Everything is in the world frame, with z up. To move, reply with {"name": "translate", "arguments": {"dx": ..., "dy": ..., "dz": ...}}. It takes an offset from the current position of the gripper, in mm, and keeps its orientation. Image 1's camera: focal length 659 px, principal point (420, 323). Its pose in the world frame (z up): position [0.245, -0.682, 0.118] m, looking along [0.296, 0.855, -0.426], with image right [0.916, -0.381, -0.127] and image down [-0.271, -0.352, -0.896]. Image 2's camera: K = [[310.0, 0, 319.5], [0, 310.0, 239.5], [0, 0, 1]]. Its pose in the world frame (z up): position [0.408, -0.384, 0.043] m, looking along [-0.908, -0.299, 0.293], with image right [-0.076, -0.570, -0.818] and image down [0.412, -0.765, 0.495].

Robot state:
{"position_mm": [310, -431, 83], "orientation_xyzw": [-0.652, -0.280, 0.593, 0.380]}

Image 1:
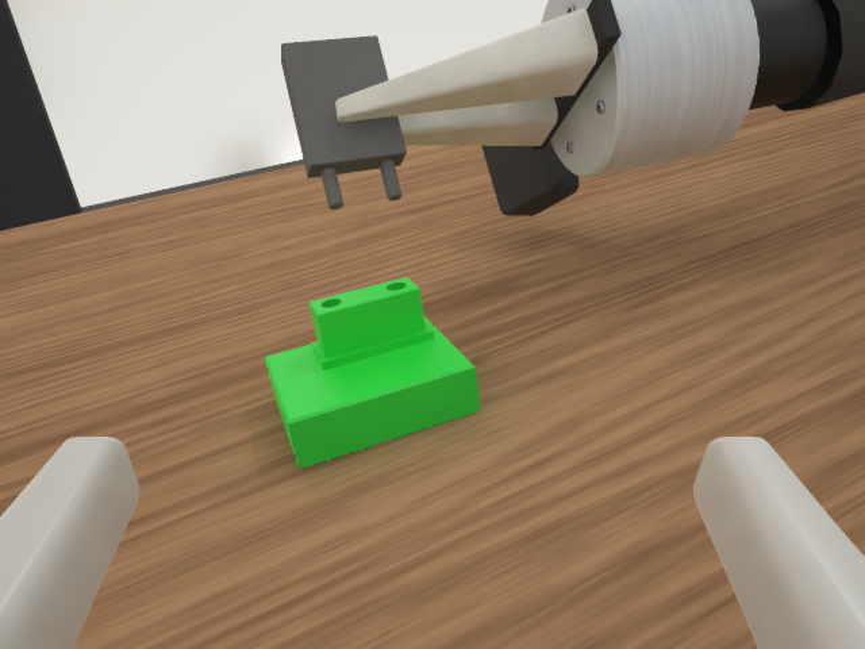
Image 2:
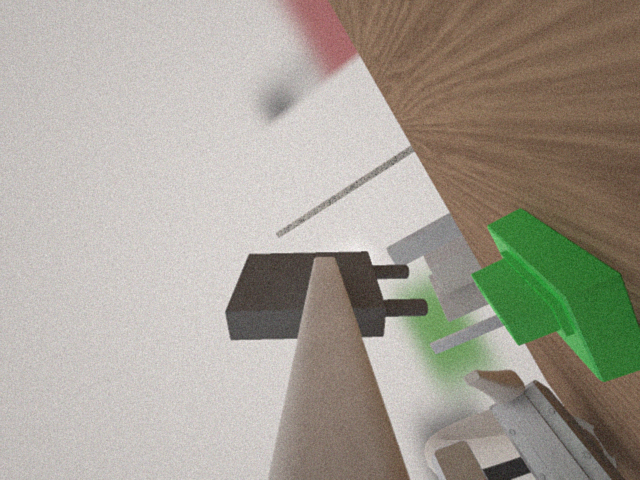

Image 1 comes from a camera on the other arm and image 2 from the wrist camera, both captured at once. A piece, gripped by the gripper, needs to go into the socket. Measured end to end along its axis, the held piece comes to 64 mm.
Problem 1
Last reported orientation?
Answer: [-0.652, -0.280, 0.593, 0.380]

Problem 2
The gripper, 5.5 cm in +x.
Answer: {"name": "translate", "arguments": {"dx": 55, "dy": 0, "dz": 0}}
